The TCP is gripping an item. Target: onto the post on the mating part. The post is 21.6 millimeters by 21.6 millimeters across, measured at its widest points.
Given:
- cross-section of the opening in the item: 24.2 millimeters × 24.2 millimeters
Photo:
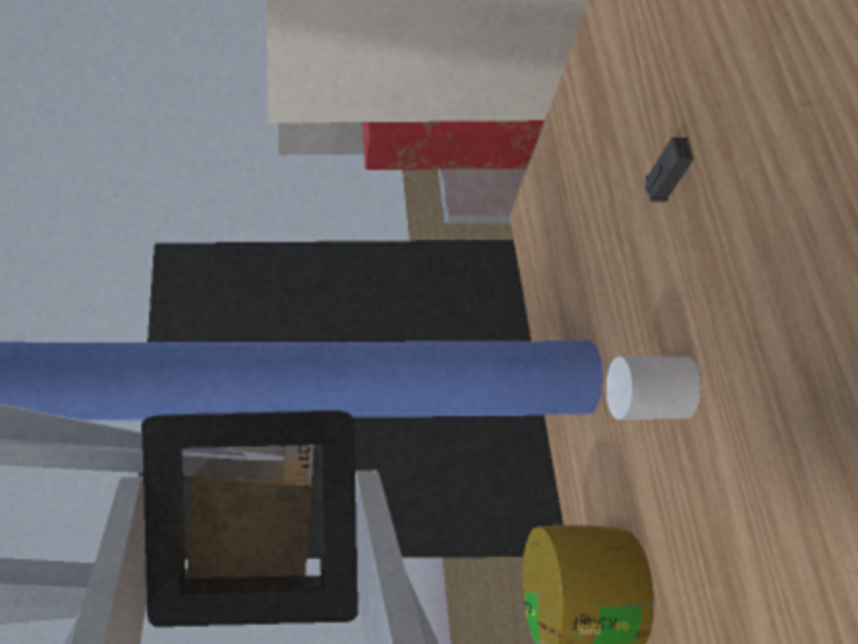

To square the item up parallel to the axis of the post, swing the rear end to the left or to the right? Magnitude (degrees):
0°
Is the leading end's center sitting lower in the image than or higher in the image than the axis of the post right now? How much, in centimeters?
higher, 0.59 cm
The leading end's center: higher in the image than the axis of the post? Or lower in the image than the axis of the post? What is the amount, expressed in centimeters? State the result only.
higher, 0.59 cm
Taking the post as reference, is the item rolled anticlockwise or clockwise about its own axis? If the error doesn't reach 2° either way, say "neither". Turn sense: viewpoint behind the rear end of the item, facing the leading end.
anticlockwise
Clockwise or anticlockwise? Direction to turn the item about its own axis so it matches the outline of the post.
clockwise
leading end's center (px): [251, 509]
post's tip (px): [248, 541]
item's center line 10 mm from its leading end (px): [250, 518]
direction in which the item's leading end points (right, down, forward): [-0.01, -0.03, 1.00]
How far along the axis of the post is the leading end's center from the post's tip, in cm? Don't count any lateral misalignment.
Hard to tell when looking along the axis: roughly 0.00 to 1.20 cm. A look from the side would settle it.
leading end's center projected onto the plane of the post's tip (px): [251, 508]
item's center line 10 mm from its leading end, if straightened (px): [250, 518]
